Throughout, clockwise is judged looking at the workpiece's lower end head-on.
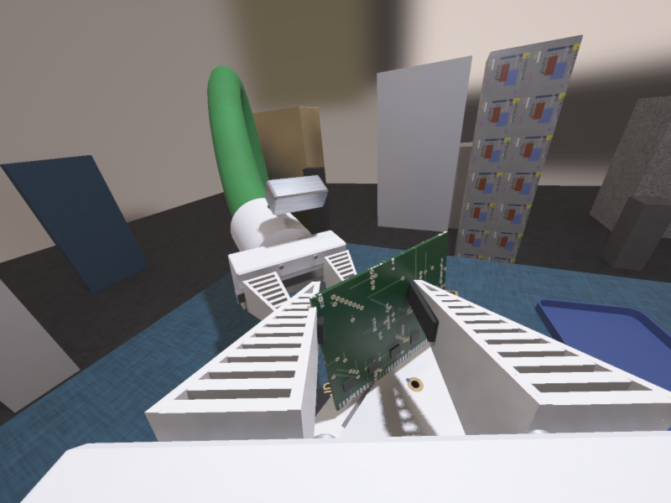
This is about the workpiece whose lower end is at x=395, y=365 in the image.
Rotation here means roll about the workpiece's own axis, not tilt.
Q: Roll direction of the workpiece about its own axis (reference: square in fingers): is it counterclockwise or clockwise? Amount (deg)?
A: 32 degrees clockwise
